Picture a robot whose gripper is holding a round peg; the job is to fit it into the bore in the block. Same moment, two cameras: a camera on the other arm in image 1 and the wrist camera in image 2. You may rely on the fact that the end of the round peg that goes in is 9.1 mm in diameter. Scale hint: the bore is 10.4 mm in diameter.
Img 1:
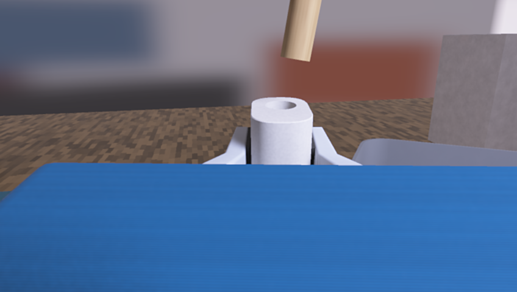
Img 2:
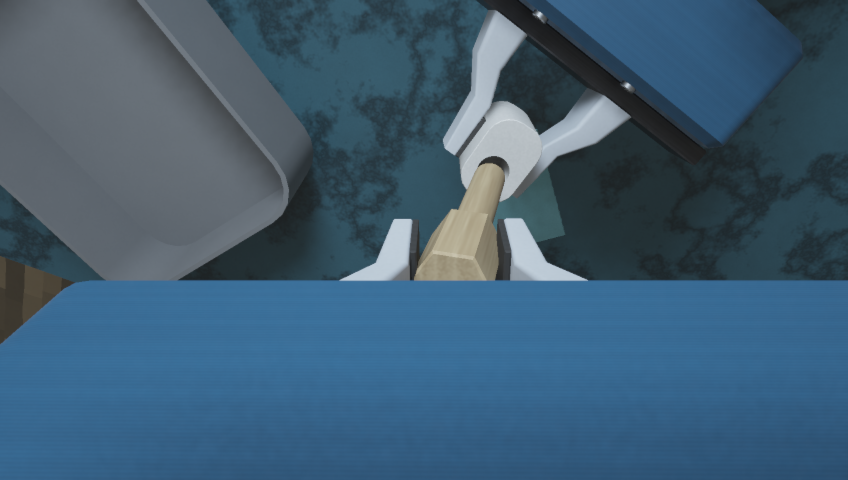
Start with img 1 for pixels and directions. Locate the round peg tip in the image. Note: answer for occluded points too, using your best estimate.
x=294, y=58

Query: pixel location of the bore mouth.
x=280, y=105

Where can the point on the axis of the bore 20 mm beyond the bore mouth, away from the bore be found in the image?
x=282, y=41

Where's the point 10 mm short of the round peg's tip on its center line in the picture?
x=301, y=25

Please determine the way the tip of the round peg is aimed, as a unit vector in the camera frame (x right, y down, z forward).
[-0.16, 0.95, 0.27]

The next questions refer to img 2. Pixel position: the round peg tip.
x=489, y=178

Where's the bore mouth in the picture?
x=493, y=171

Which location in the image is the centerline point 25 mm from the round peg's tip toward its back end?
x=476, y=213

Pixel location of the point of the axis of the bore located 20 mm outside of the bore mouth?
x=499, y=195

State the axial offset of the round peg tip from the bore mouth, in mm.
15.0 mm

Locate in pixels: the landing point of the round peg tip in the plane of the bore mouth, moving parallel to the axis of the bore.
x=485, y=161

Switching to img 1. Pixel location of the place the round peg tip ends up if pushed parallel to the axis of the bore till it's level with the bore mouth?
x=293, y=106

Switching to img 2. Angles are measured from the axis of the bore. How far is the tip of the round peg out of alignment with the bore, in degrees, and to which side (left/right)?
11 degrees, right

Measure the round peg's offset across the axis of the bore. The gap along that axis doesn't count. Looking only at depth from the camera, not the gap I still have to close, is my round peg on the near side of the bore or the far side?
It's on the near side.

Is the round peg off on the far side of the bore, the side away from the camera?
No

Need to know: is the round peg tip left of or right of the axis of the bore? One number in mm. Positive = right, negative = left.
-1.6

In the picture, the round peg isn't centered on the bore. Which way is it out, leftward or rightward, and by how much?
Leftward, 1.6 mm
